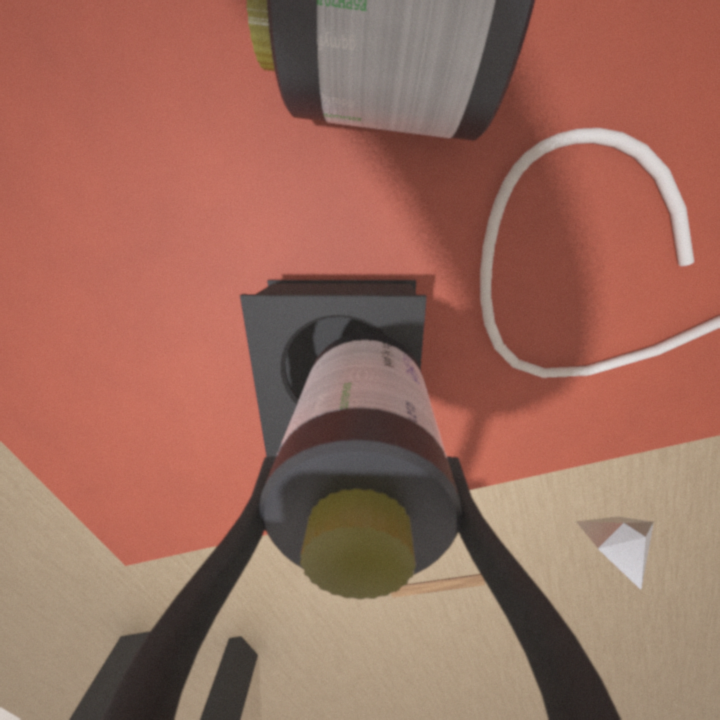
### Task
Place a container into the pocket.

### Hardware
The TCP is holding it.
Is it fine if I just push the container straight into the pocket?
No. Move the container 15.0 mm left and 2.8 mm toward the camera. Then slide it straight in.

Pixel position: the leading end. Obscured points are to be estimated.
(365, 383)

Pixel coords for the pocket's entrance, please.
(340, 374)

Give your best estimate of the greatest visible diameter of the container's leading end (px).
103 px

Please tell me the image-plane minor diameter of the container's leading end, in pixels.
90 px

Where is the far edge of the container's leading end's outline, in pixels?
(358, 425)

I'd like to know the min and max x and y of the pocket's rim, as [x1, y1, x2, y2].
[283, 318, 398, 421]

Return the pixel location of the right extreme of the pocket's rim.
(397, 382)

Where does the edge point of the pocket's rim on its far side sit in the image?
(334, 421)

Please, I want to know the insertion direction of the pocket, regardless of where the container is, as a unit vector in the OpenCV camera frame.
[0.05, -0.41, 0.91]

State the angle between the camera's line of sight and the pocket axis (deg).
27°

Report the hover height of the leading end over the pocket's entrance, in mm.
1.3 mm

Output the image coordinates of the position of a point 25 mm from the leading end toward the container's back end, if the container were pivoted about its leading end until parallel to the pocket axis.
(364, 407)

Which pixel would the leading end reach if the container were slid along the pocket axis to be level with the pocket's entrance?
(366, 382)
